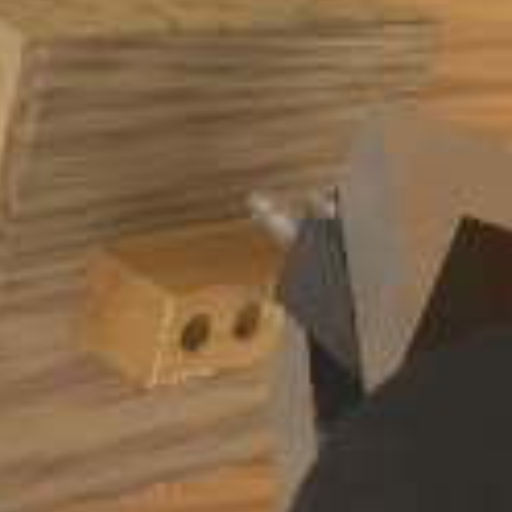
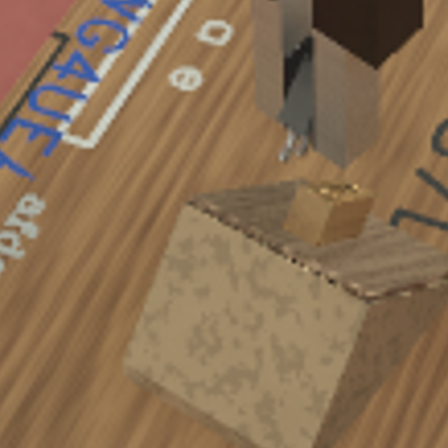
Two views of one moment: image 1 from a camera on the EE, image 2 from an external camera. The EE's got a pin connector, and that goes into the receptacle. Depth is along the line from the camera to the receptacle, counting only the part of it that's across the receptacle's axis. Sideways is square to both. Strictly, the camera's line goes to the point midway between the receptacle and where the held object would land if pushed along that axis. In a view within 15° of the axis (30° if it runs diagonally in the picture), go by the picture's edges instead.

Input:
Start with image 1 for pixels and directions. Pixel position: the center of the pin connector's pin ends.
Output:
(317, 201)

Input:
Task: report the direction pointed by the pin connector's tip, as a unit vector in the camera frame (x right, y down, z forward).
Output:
[-0.57, -0.41, 0.71]

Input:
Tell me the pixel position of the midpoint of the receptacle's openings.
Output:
(251, 322)

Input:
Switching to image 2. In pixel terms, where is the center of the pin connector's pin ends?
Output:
(300, 154)

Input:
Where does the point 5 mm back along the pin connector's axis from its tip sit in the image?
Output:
(307, 138)

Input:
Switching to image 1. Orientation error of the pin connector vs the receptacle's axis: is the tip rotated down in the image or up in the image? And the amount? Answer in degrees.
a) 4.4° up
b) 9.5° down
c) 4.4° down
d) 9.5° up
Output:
d

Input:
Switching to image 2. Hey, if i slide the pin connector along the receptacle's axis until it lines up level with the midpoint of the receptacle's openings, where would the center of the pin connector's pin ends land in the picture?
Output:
(296, 164)

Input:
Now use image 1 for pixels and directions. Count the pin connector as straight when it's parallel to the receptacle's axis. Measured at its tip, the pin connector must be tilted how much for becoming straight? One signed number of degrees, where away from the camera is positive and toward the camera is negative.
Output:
-4.9°

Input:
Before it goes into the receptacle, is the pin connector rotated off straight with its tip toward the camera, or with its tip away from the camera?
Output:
It's rotated with its tip away from the camera.

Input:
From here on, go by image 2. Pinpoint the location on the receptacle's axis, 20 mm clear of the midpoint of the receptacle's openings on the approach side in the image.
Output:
(366, 120)

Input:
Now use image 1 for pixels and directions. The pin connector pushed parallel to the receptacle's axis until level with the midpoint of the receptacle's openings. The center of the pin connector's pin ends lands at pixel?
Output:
(297, 190)

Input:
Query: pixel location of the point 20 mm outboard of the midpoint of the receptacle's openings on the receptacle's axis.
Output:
(390, 409)

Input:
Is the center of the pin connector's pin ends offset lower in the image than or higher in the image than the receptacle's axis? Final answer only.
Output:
Higher

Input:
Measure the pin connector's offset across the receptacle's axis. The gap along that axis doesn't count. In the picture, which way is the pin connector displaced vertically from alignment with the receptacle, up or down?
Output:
Up

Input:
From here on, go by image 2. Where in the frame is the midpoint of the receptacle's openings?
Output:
(339, 189)

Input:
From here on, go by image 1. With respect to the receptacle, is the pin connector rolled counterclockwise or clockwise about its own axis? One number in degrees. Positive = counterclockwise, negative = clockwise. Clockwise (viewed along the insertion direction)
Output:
-3.1

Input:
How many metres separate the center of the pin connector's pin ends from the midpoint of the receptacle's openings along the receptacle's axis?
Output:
0.0030 m
